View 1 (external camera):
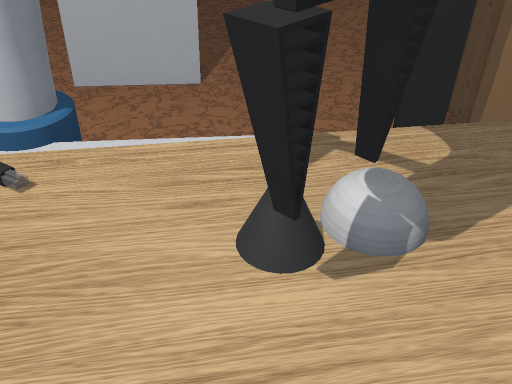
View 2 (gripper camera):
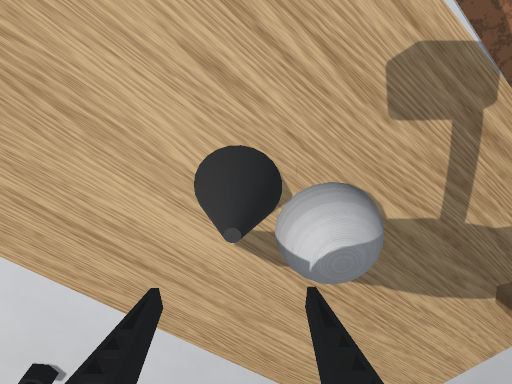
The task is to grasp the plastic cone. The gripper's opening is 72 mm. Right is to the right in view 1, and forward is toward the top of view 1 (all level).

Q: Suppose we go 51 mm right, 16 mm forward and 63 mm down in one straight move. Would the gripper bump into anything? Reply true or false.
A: true
